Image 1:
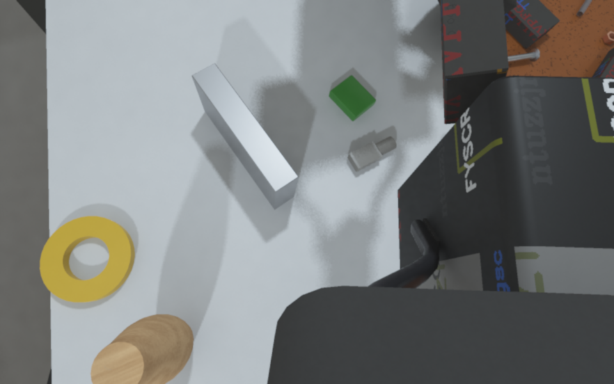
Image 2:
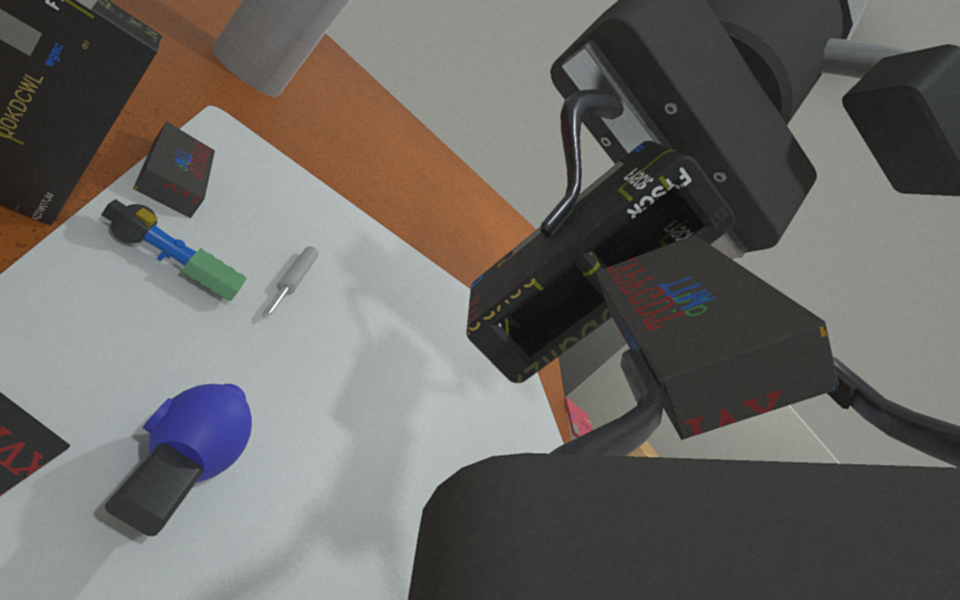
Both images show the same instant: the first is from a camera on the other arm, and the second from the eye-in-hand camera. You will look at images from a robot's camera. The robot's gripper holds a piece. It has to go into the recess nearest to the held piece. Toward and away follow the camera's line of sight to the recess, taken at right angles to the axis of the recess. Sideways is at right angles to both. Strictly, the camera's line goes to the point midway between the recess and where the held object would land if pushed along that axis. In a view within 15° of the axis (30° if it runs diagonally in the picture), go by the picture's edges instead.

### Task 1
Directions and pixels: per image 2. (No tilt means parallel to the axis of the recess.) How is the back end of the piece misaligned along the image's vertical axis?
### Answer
Tilted up

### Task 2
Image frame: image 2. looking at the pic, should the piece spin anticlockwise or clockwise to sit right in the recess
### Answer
anticlockwise

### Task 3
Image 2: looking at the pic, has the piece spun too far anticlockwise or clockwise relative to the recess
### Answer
clockwise

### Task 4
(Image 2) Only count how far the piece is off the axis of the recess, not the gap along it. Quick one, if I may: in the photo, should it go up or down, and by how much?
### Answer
Up, 8 mm

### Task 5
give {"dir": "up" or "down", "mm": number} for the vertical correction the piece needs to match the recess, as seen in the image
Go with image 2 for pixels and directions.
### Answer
{"dir": "up", "mm": 8}

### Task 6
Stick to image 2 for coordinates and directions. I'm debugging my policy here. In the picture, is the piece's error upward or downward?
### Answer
Downward

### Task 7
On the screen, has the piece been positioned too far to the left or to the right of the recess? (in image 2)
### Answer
It has been positioned too far to the left.

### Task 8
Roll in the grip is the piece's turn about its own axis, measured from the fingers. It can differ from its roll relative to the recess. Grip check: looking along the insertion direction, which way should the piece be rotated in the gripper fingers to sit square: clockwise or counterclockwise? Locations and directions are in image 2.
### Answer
Clockwise

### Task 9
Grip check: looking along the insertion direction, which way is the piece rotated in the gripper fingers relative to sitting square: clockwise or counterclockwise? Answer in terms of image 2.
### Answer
Counterclockwise

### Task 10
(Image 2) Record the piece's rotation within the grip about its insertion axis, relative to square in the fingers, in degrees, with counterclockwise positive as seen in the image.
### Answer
+24°
